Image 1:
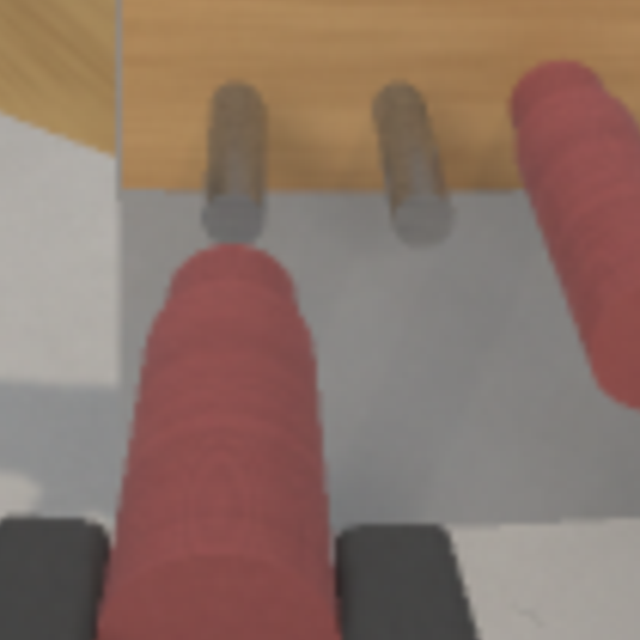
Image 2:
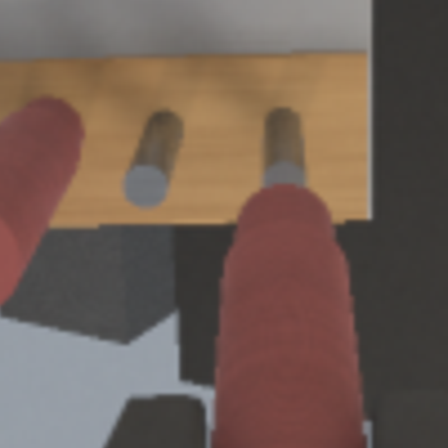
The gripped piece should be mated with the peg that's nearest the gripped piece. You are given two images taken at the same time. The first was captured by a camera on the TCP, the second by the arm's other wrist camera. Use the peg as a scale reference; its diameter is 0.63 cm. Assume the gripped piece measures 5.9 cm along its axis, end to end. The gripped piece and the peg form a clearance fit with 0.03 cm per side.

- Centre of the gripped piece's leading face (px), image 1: (231, 301)
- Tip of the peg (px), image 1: (233, 220)
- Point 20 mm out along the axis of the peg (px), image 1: (230, 314)
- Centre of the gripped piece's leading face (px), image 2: (284, 226)
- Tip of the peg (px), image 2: (284, 184)
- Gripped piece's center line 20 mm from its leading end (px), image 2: (286, 307)
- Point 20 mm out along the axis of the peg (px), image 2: (285, 232)
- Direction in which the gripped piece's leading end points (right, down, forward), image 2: [-0.01, -0.41, 0.91]
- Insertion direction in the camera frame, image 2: [-0.01, -0.30, 0.95]
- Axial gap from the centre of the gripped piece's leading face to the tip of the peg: 17.5 mm
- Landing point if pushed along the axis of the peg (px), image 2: (283, 184)
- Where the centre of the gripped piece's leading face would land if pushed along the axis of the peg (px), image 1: (234, 220)
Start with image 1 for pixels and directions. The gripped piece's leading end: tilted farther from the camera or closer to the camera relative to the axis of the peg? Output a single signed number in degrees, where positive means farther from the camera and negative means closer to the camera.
7
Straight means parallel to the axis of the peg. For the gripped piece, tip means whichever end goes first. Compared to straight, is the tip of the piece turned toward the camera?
No
